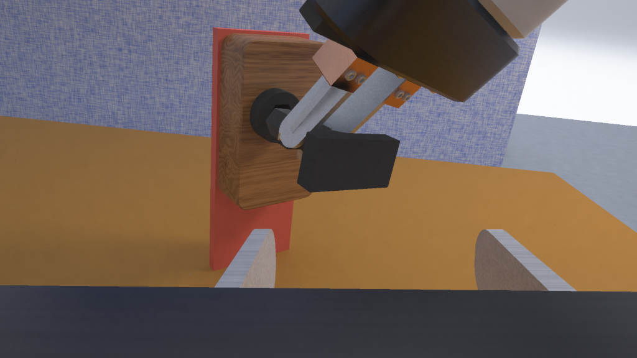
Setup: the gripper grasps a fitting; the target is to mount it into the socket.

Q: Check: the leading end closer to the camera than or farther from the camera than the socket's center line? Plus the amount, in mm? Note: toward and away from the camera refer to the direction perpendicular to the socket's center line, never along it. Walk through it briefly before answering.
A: Leading end at (278, 121), socket at (280, 117)
Gap along the axis ≈ 5.6 mm
Pushed straight in, it lands at (273, 118)
Its miss has a component of 6.2 px closer to the camera
Scale that way ≈ 1.4 px/mm
Offset = 6.2 / 1.4 = 4.4 mm
Answer: closer, 4.4 mm
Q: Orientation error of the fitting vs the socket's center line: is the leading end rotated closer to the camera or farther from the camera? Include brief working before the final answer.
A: Leading end at (278, 121)
50 mm back along its center line: (328, 149)
If it were straight, that would be at (332, 148)
The difference has a component of 2.9 px closer to the camera
At about 1.48 px/mm, that's 2.9 / 1.48 = 2.0 mm
Its back end leans asin(2.0 / 50) = 2° that way, so its leading end points farther from the camera
Answer: farther
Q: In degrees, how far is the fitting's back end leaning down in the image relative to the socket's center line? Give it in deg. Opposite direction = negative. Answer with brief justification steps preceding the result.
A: Leading end at (278, 121)
50 mm back along its center line: (328, 149)
If it were straight, that would be at (332, 148)
The difference has a component of 2.6 px down in the image
At about 2.05 px/mm, that's 2.6 / 2.05 = 1.3 mm
Its back end leans asin(1.3 / 50) = 1° that way, so its leading end points up in the image
Answer: 1
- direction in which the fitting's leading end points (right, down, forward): [-0.56, -0.37, 0.74]
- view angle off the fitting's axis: 34 degrees
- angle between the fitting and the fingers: 61 degrees
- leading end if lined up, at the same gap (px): (286, 120)
